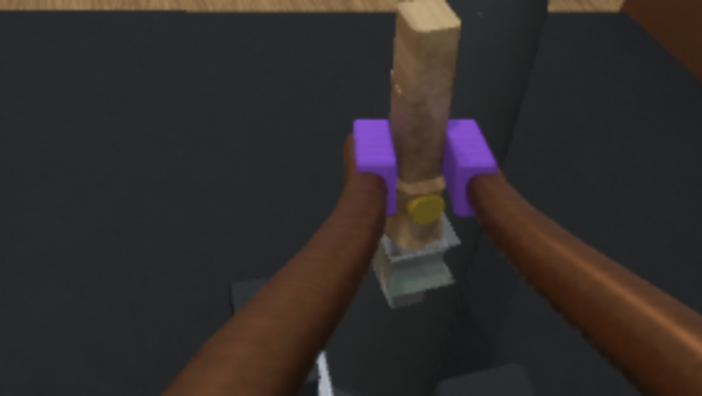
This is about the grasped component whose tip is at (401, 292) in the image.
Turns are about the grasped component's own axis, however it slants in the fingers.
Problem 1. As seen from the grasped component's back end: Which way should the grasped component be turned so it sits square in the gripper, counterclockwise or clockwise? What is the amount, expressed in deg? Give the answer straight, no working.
clockwise, 16.4°
